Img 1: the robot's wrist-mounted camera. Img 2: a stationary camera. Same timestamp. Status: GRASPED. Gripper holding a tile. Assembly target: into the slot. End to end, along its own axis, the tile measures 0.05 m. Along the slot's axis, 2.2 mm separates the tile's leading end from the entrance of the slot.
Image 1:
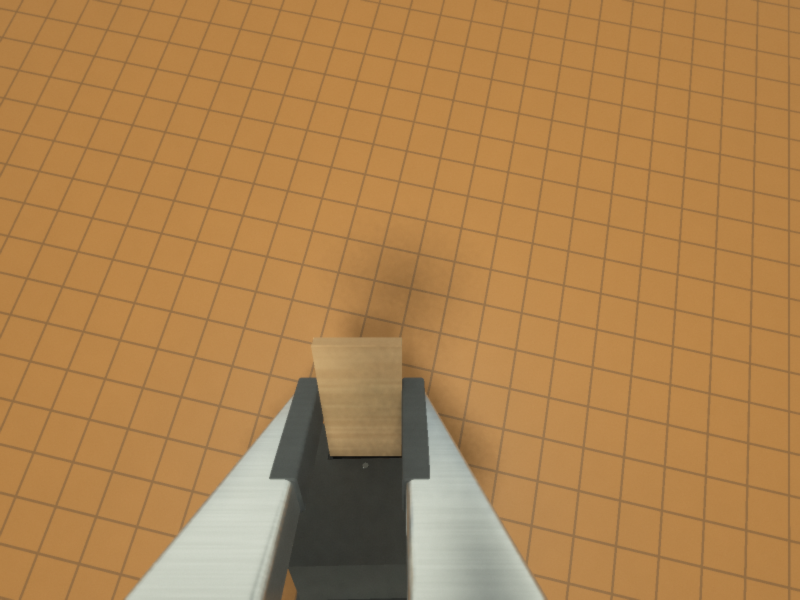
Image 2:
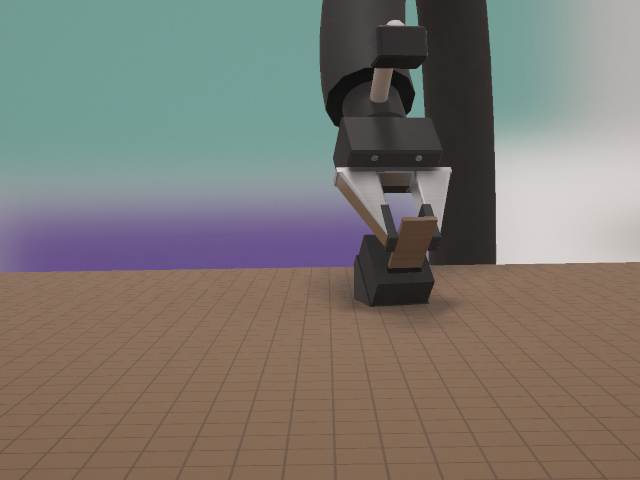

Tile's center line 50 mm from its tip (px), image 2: (420, 218)
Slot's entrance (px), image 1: (366, 451)
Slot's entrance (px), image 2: (404, 269)
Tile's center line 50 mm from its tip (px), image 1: (357, 342)
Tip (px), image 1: (366, 451)
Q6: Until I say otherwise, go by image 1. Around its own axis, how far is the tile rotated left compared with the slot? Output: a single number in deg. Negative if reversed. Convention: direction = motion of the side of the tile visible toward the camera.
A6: 1
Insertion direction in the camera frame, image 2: [-0.14, 0.67, 0.73]
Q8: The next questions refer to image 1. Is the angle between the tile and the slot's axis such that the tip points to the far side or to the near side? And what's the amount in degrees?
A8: 0°
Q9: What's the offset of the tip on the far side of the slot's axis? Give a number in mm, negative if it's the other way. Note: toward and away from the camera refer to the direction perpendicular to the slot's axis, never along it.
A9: -1.7
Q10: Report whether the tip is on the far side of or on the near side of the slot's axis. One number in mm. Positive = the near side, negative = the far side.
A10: 1.7
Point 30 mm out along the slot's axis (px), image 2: (413, 242)
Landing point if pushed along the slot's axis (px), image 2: (403, 268)
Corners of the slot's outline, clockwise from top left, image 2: (386, 267), (420, 266), (422, 271), (388, 273)
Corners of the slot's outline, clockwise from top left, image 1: (330, 445), (402, 444), (403, 457), (328, 458)
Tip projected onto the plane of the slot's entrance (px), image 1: (366, 455)
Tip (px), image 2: (404, 266)
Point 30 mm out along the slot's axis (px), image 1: (361, 393)
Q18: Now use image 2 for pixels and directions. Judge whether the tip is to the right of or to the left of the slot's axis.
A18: Left
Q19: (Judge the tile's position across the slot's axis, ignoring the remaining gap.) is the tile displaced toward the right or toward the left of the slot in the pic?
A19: toward the left
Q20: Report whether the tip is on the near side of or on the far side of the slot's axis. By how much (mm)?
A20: Far side, 1.5 mm
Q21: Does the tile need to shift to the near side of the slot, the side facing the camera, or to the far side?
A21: near
